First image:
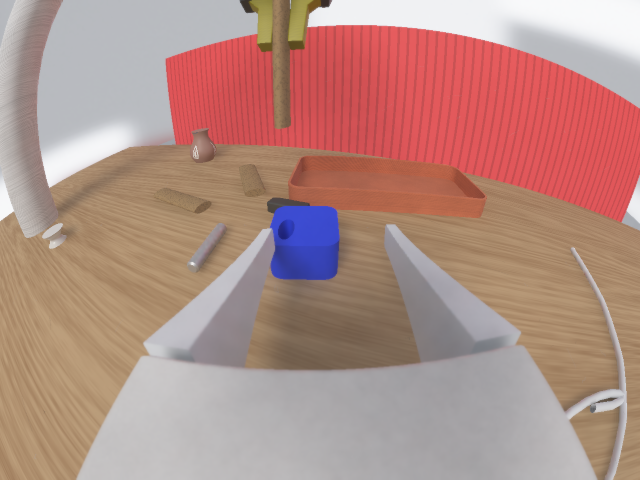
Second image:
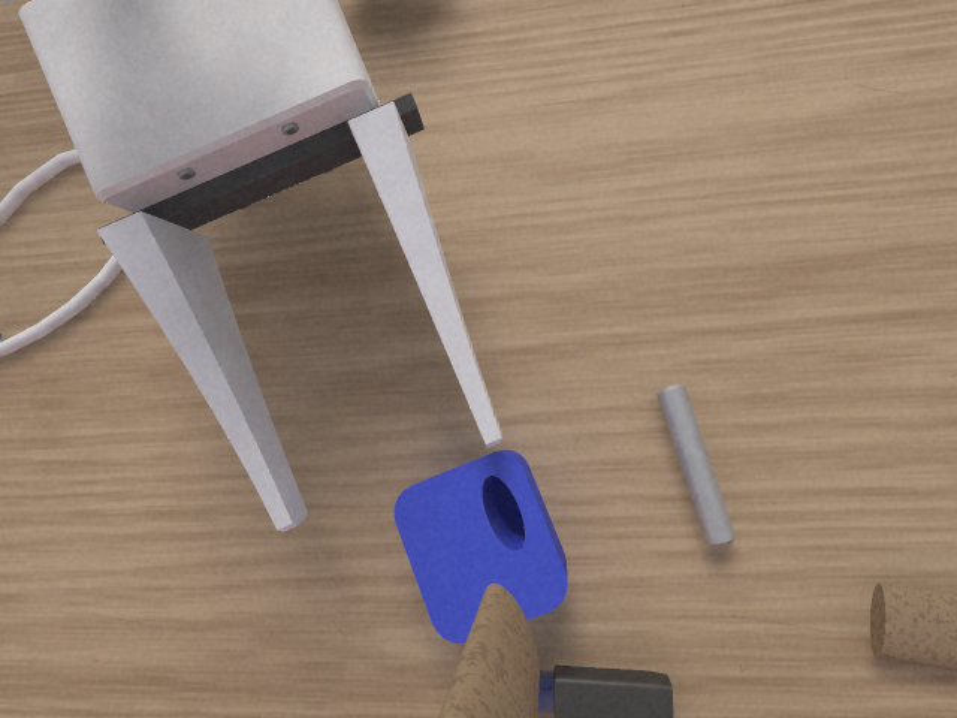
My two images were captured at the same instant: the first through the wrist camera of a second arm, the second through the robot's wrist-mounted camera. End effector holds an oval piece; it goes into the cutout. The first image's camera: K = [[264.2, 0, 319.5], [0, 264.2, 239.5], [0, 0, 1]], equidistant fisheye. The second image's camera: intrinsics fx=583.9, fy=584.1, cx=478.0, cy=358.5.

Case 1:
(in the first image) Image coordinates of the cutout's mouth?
(286, 228)
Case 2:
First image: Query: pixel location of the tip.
(282, 126)
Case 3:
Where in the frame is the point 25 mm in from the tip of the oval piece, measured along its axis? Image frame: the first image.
(281, 88)
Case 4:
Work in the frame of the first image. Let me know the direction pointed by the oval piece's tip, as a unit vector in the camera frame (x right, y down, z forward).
[-0.01, 0.84, 0.54]
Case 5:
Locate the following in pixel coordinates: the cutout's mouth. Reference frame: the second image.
(503, 512)
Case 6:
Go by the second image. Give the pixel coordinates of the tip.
(510, 639)
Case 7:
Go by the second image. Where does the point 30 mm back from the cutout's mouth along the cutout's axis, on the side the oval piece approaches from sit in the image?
(493, 528)
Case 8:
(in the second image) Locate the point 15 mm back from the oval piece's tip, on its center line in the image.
(504, 669)
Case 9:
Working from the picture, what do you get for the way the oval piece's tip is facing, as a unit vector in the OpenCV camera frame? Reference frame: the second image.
[0.13, 0.08, 0.99]
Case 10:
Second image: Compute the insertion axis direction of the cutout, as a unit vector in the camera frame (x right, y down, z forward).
[0.14, 0.11, 0.98]
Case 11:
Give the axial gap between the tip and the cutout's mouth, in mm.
67.1
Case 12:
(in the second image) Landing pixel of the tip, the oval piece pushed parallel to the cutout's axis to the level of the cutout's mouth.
(527, 565)
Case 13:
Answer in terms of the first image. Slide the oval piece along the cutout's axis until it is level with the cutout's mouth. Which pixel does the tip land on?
(287, 215)
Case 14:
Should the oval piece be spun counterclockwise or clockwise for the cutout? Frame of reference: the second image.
Counterclockwise
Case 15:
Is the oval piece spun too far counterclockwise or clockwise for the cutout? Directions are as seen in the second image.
Clockwise
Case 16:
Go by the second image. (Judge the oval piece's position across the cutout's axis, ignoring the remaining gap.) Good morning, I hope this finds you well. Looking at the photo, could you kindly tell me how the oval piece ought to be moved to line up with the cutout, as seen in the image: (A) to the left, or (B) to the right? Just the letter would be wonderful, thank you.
A
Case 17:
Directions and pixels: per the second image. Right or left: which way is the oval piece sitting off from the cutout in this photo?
right
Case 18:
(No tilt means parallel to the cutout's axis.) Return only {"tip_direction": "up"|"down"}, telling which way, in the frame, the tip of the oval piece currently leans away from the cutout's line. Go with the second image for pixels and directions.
{"tip_direction": "up"}
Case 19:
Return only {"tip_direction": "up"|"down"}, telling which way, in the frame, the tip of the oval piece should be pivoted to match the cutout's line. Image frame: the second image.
{"tip_direction": "down"}
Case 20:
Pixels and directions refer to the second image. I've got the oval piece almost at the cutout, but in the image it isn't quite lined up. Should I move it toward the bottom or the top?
top
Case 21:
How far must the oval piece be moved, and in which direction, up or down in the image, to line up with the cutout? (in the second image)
17.0 mm up
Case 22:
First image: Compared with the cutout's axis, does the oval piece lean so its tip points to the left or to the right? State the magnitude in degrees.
1° left
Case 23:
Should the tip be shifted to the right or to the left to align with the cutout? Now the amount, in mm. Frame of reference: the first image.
1.8 mm left
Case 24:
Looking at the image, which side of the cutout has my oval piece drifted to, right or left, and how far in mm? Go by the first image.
Right, 1.8 mm
